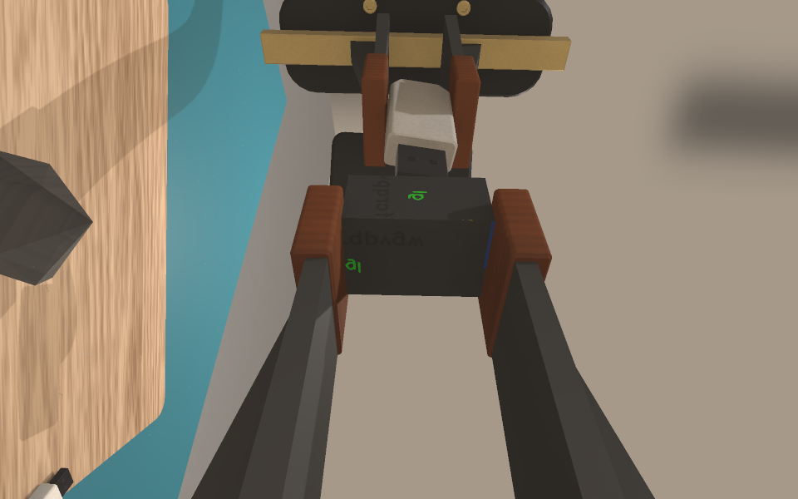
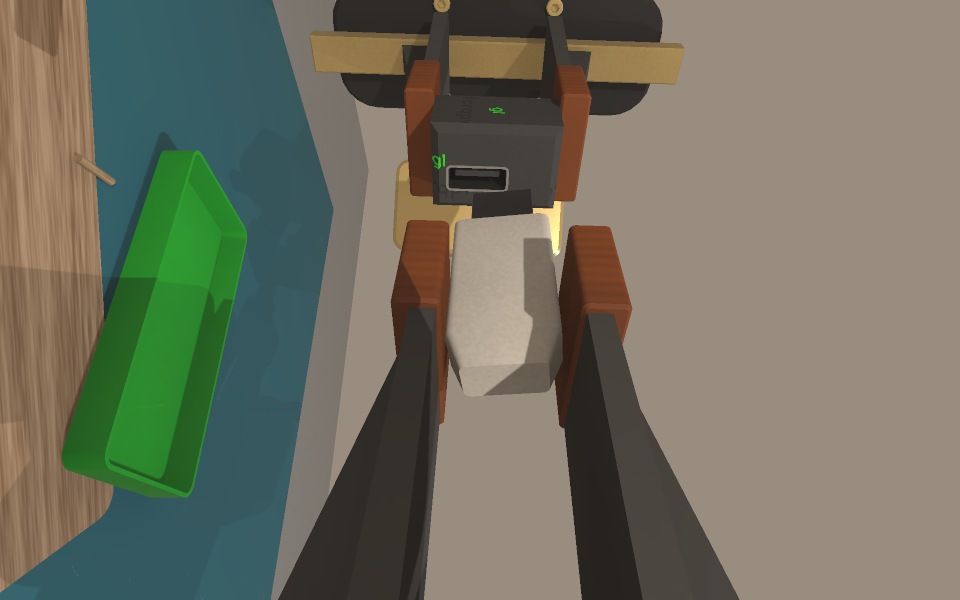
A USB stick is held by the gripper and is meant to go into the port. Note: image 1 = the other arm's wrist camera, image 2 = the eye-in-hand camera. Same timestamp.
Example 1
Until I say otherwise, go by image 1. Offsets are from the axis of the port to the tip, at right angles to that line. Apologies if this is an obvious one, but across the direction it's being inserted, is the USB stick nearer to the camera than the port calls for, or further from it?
further
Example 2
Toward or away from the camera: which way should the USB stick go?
Toward the camera
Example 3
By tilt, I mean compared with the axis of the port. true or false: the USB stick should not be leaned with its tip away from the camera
true
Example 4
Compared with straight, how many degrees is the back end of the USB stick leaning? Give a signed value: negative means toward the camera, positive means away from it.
-2°
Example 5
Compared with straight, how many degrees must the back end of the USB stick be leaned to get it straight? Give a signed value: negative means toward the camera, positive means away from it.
+2°
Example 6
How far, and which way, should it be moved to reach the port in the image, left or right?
5.4 mm left
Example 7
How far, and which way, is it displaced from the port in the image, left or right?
5.4 mm right
